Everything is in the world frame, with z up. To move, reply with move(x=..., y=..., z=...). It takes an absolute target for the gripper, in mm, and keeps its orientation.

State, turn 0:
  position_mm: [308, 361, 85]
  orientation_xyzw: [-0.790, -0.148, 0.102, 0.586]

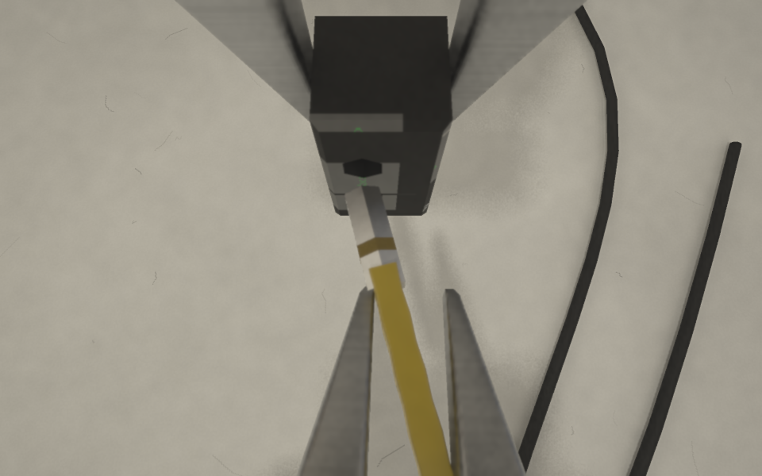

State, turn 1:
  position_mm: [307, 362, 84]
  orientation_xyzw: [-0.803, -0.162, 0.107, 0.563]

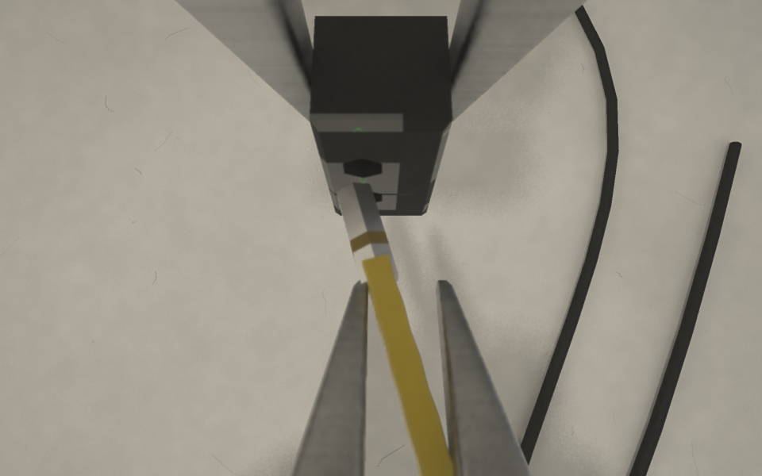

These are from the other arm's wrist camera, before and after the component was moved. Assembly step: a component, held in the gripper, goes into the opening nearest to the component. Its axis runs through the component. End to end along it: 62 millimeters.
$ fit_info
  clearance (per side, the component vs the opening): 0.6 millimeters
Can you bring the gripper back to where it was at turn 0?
move(x=308, y=361, z=85)
